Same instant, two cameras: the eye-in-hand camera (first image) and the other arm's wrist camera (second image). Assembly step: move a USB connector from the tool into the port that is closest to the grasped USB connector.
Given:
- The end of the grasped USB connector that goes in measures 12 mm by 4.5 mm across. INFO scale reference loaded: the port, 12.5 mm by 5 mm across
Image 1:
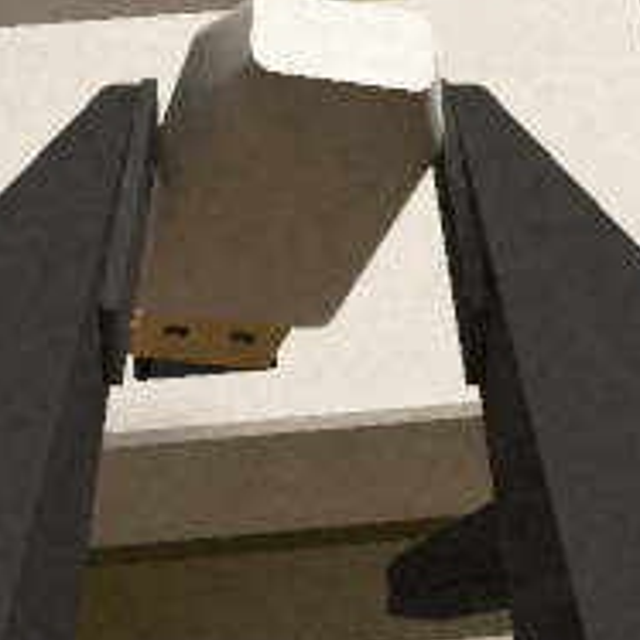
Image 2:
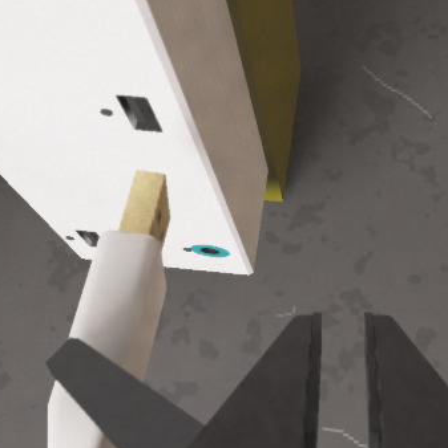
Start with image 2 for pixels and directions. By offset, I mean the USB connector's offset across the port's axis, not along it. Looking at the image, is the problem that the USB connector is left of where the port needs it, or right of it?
It's right of it.

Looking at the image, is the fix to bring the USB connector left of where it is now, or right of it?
The fix is to bring it left.
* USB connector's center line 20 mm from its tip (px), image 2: (122, 308)
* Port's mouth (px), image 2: (140, 114)
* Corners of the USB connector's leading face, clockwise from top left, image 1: (122, 303), (268, 319), (268, 370), (119, 356)
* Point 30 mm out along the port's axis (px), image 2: (104, 298)
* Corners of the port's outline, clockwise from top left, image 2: (114, 94), (147, 97), (164, 132), (133, 130)
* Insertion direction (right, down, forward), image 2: [0.11, -0.95, 0.30]
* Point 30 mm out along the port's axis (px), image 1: (187, 189)
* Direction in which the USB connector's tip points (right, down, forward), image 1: [-0.25, 0.58, 0.78]
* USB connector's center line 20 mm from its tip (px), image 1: (252, 222)

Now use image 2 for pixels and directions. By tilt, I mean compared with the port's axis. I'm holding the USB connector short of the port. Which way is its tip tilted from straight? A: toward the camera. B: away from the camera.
B

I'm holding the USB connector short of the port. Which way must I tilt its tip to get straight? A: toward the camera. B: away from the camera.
A
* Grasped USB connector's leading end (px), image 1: (195, 337)
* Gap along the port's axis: 12.8 mm
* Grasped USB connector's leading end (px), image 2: (154, 193)
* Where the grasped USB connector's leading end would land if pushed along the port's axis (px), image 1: (202, 396)
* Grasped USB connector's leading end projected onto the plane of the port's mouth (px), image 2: (168, 118)
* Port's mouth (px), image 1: (204, 348)
